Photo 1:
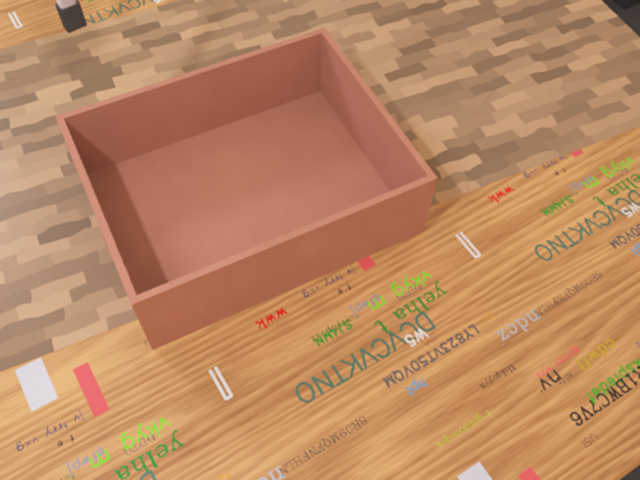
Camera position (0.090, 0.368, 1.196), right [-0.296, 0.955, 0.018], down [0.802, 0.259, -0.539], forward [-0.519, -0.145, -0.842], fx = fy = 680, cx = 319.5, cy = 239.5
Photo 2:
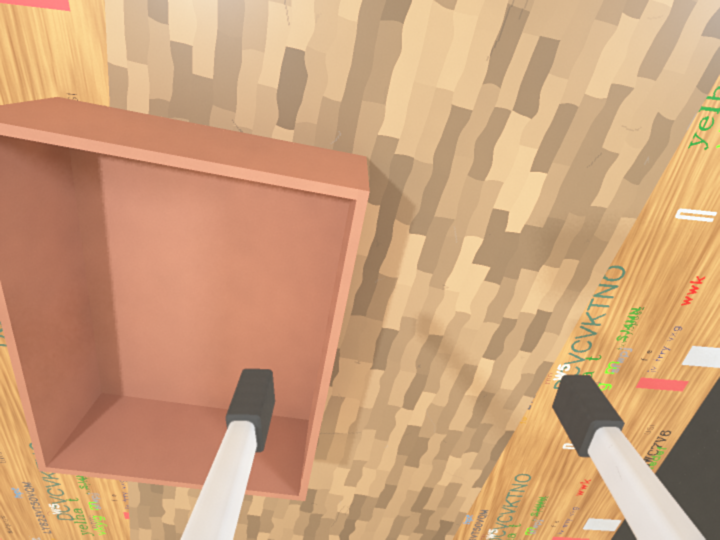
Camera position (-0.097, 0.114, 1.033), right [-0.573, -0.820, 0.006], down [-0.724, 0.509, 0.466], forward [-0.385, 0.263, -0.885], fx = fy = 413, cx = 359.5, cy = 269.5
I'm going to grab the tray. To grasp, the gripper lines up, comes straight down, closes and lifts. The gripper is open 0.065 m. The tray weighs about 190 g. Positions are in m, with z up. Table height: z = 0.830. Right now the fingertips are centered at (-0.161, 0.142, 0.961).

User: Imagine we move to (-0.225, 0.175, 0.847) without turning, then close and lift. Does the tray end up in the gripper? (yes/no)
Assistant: no
